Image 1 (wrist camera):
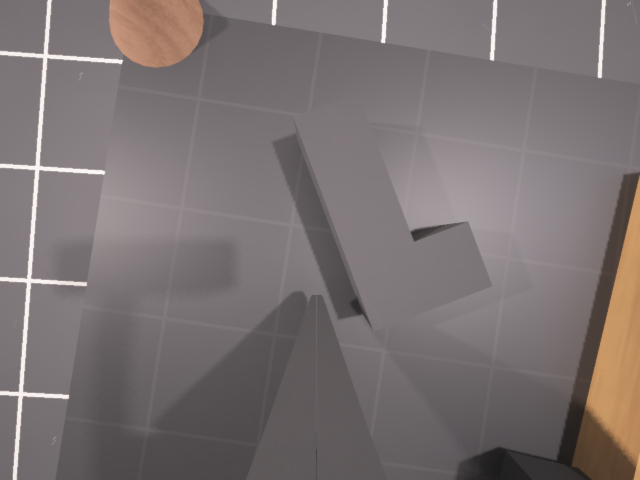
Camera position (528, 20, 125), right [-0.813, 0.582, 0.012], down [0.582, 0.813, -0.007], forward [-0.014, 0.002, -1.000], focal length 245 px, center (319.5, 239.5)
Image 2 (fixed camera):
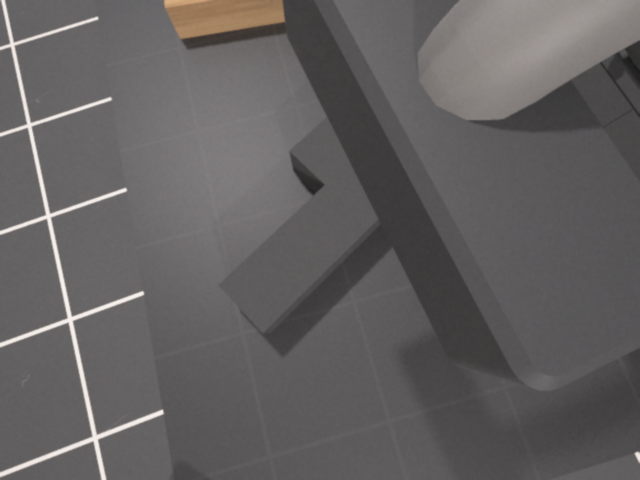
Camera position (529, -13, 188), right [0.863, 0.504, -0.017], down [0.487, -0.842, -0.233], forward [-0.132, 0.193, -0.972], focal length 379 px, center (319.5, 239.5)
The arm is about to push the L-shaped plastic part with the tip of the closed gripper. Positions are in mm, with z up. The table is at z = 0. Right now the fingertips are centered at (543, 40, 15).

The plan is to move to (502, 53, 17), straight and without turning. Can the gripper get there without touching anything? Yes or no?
No

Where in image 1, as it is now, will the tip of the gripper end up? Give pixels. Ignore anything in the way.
(408, 268)

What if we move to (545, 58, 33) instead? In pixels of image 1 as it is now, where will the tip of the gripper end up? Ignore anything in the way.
(339, 350)

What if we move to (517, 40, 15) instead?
(363, 265)

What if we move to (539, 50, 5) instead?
(335, 305)

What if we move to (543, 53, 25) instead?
(334, 329)

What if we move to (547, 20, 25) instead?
(278, 270)
